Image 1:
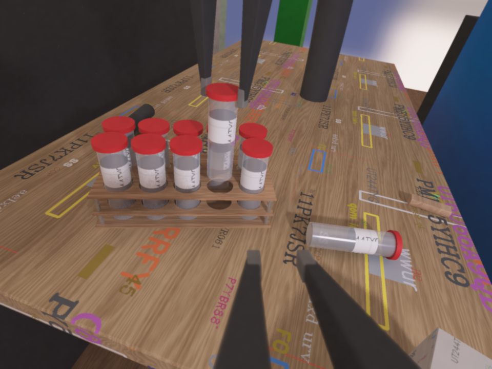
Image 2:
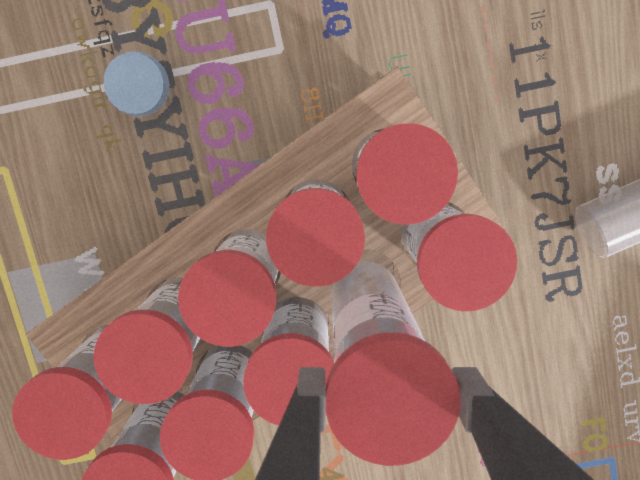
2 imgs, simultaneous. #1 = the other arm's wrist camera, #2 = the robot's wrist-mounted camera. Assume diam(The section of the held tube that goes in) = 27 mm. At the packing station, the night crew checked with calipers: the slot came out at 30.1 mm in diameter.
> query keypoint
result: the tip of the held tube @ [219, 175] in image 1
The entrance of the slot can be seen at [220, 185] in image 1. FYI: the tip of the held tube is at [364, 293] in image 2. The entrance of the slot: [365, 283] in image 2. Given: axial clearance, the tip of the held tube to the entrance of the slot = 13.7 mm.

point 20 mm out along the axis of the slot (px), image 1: [220, 170]
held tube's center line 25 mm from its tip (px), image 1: [220, 155]
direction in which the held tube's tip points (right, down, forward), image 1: [-0.10, 0.79, 0.61]
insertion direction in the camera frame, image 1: [-0.10, 0.79, 0.61]
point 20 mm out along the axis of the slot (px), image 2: [369, 297]
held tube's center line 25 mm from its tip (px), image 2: [369, 312]
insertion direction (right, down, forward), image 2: [-0.01, -0.18, 0.98]
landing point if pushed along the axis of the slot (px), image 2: [362, 284]
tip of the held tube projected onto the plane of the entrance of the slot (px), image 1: [218, 184]
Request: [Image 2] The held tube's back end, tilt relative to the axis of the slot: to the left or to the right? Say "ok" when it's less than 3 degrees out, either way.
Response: ok
